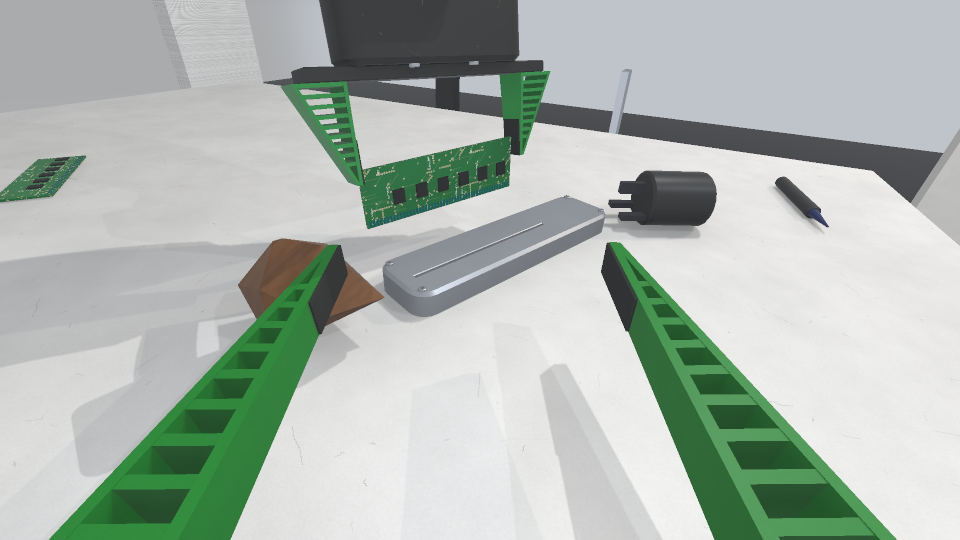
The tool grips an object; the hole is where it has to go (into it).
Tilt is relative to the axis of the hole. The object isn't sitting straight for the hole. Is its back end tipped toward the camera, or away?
Toward
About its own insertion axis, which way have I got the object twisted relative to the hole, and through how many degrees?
Clockwise, through 6 degrees.
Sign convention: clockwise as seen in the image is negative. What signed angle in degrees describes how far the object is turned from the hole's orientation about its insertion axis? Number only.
-6
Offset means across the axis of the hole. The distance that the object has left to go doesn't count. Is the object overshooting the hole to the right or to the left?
left
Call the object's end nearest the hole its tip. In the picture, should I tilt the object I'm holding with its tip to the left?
Yes
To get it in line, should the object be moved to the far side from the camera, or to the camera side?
To the camera side, 23 mm.
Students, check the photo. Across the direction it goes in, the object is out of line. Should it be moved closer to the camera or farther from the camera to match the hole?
Closer
